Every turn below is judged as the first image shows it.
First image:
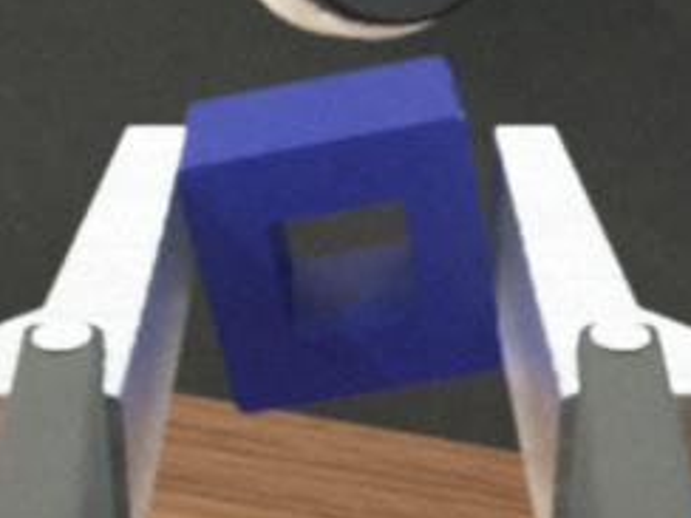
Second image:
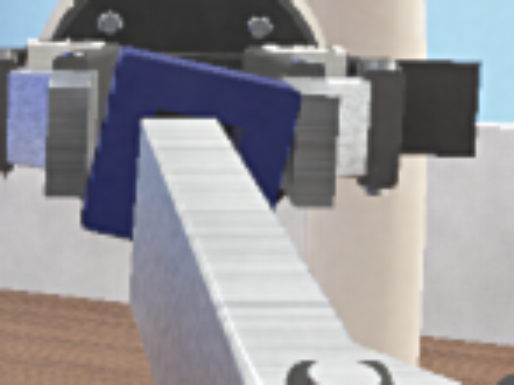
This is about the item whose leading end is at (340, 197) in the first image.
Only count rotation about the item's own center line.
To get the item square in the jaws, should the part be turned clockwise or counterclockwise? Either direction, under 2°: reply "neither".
Clockwise

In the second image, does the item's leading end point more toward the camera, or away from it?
Toward

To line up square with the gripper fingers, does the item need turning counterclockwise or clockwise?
Clockwise
